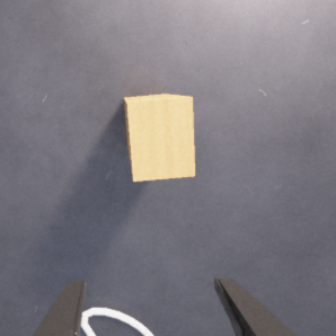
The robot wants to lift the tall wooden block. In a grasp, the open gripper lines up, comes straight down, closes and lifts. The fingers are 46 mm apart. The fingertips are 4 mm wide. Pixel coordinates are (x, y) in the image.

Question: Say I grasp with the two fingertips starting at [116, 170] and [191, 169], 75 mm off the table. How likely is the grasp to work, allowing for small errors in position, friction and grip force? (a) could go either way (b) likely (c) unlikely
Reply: a
